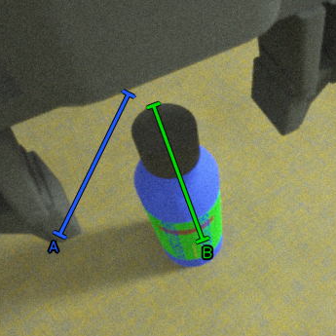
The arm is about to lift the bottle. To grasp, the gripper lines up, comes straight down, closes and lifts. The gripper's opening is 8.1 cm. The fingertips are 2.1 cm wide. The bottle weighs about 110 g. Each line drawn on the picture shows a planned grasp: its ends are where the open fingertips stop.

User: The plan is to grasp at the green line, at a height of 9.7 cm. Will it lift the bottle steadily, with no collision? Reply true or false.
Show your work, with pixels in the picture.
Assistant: Open fingertips: (153, 105) and (202, 239)
Way in: clear.
The fingers overlap it by 2.1 cm from their tips.
Width at the pads: 2.9 cm
Once gripped, the pads press on it about 15° from head-on.
Weight: about 110 g
Center of mass: (183, 204), 0.1 cm horizontally from the middle of where it's gripped
The pads can hold that.
Answer: true
